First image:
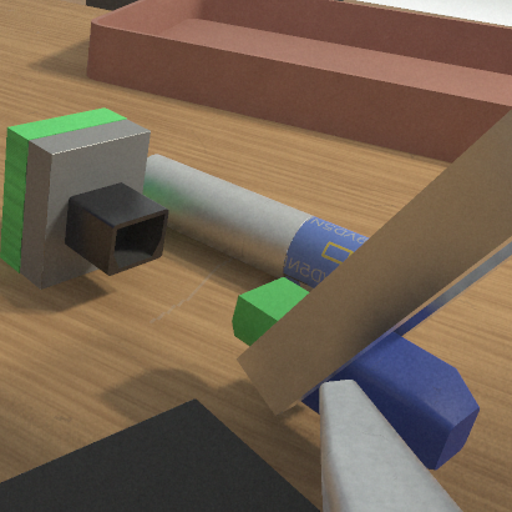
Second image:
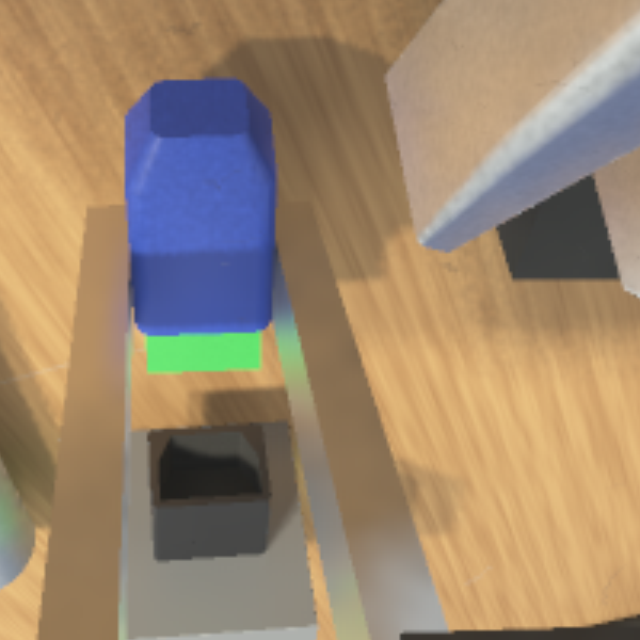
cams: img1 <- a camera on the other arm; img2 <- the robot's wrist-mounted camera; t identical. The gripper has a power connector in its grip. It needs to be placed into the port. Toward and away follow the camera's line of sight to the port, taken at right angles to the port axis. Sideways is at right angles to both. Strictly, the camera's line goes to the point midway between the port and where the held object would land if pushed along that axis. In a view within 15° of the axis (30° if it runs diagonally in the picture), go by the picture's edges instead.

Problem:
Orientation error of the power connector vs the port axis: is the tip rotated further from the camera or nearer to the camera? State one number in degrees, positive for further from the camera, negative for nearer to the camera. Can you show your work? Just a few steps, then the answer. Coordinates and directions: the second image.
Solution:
If it were straight, the power connector would be seen about 37° from end-on
It's seen about 38° from end-on
Its rear end leans 38 - 37 = 1° further from the camera, so its tip points nearer to the camera
So: -1

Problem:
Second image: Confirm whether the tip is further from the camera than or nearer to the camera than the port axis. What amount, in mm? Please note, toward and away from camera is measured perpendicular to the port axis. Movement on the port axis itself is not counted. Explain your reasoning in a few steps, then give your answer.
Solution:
The second image: tip at x=202, y=340, port at x=208, y=464
The first image: tip at x=254, y=306, port at x=138, y=242
Let g be the gap along the axis, d the offset away from the second image's camera, and s the offset to the right in the second image
s ≈ -1.1 mm
In the second image it looks 15.8 mm out along the axis: 0.52 g + 0.85 d = 15.8
In the first image it looks 26.1 mm out along the axis: 0.8 g + 0.31 d - 0.51 s = 26.1
Solving: g = 32.4 mm, d = -1.2 mm
So: nearer, 1.2 mm

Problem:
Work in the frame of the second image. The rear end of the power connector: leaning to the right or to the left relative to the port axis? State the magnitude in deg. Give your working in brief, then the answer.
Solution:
Tip at x=202, y=340
30 mm back along its center line: x=199, y=178
If it were straight, that would be at x=205, y=182
The difference has a component of 5.4 px to the left
At about 8.74 px/mm, that's 5.4 / 8.74 = 0.6 mm
Its rear end leans asin(0.6 / 30) = 1° that way, so its tip points to the right
So: left, 1 degree

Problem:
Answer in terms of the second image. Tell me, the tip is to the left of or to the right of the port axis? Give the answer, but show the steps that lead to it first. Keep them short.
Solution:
Tip at x=202, y=340, port at x=208, y=464
Gap along the axis ≈ 32.4 mm
Pushed straight in, it lands at x=200, y=472
Its miss has a component of 7.7 px to the left
Scale that way ≈ 6.76 px/mm
Offset = 7.7 / 6.76 = 1.1 mm
So: left
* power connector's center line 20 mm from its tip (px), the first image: x=343, y=364
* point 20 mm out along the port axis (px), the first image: x=203, y=284
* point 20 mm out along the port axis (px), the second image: x=210, y=387
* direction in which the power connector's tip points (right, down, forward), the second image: [0.01, 0.70, 0.72]
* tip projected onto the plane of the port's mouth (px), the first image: x=143, y=236
